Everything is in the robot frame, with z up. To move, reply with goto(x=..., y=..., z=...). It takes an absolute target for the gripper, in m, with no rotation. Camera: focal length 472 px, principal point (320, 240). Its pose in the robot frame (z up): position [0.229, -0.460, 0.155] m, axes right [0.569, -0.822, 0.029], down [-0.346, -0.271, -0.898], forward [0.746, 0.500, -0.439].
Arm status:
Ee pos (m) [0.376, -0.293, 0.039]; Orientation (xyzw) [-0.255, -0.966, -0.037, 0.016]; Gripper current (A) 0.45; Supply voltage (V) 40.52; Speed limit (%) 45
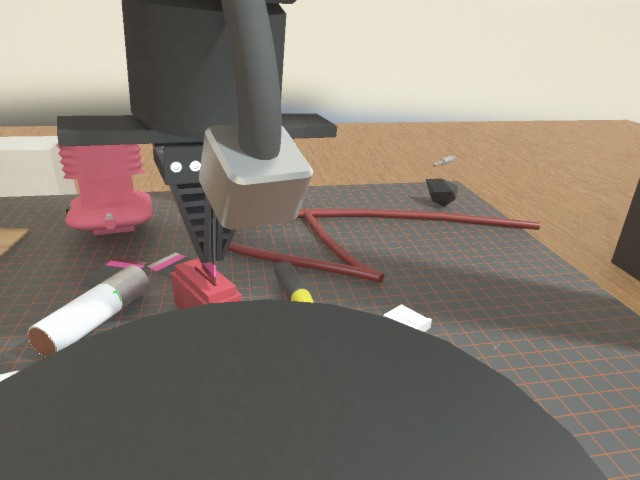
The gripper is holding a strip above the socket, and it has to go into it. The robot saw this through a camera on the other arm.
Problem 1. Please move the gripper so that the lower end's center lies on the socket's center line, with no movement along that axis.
goto(x=0.378, y=-0.288, z=0.039)
